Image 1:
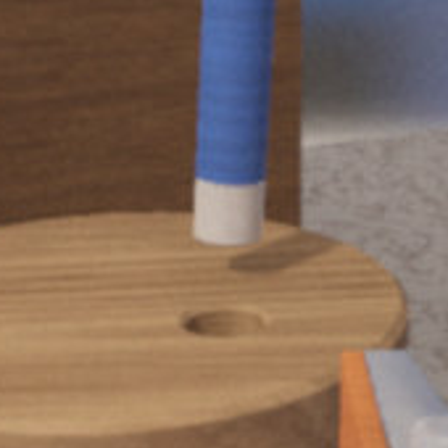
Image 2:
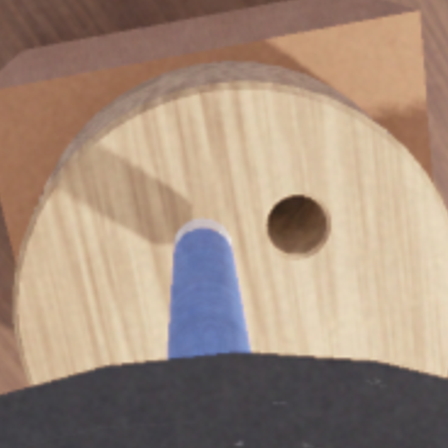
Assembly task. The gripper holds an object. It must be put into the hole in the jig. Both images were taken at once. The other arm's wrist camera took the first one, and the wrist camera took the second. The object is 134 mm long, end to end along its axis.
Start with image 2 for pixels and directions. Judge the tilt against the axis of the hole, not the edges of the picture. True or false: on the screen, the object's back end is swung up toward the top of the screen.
True
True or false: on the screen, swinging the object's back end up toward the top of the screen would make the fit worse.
True
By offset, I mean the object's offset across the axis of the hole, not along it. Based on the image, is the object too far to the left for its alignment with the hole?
Yes
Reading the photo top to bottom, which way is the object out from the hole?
Toward the bottom
